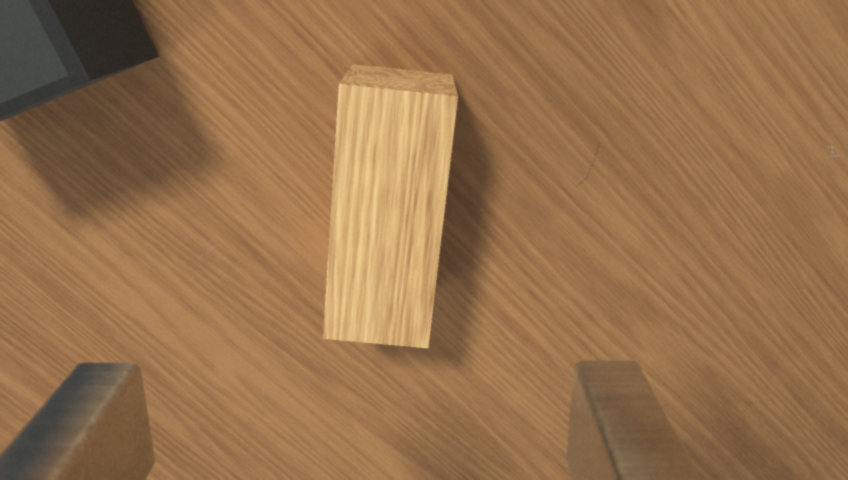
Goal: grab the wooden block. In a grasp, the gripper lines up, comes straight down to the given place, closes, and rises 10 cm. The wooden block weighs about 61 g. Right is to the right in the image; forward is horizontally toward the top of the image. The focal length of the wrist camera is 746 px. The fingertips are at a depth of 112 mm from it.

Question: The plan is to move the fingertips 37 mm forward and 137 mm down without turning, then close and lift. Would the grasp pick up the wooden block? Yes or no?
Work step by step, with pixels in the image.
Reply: Open fingertips: (289, 55) and (495, 54)
Their height above the table: 9 mm
Way in: clear.
The fingers overlap it by 32 mm from their tips.
Width at the pads: 31 mm
Once gripped, the pads press on it head-on.
Weight: about 61 g
Center of mass: (389, 202), 38 mm horizontally from the middle of where it's gripped
The pads can hold that.
Answer: Yes
